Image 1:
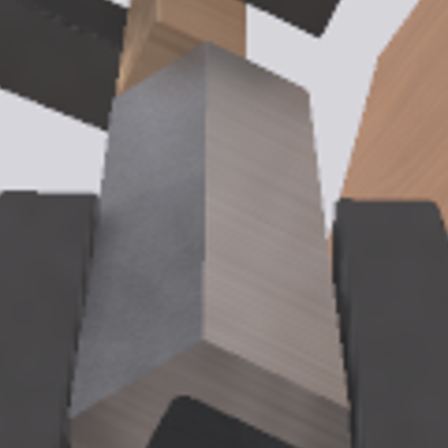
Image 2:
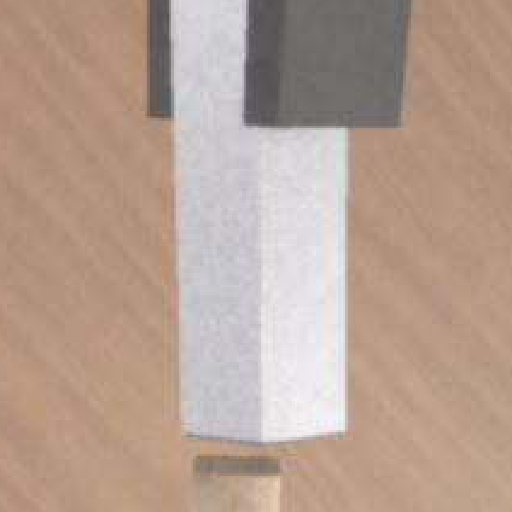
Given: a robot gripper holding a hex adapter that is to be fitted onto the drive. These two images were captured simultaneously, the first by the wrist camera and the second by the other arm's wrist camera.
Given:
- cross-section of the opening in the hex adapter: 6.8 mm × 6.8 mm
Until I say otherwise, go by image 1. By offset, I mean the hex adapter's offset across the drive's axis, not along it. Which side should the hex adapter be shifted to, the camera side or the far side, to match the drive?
The camera side, 3.0 mm.

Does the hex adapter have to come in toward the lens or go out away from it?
in

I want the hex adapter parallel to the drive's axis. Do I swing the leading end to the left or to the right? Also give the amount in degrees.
0°

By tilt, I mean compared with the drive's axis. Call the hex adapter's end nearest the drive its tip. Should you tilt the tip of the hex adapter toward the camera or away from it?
toward

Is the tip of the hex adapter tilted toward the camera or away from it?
away

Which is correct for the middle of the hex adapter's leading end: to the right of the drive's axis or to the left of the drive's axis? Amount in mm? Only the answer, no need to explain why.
Right, 2.2 mm

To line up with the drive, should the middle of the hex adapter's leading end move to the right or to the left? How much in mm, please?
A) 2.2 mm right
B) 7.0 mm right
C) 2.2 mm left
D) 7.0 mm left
C

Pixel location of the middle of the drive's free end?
[180, 85]

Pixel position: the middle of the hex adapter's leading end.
[213, 146]

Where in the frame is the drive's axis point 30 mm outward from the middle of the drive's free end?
[167, 277]

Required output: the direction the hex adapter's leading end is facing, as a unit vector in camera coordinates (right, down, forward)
[0.08, -0.30, 0.95]

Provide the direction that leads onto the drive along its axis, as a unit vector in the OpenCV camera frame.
[0.09, -0.35, 0.93]

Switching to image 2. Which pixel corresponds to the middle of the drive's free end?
[236, 465]

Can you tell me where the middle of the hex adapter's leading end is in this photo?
[263, 425]

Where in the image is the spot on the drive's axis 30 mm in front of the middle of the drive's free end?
[252, 42]

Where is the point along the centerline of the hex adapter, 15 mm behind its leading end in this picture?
[261, 224]

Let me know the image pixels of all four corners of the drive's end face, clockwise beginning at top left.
[195, 454], [278, 457], [280, 477], [192, 474]

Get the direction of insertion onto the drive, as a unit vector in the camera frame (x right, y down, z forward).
[-0.01, 0.96, 0.28]

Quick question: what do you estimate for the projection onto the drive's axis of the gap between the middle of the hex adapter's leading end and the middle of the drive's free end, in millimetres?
2.4 mm

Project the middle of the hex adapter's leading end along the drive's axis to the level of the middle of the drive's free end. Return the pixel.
[262, 456]

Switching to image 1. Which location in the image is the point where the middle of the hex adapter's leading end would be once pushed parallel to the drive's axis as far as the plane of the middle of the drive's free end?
[213, 133]
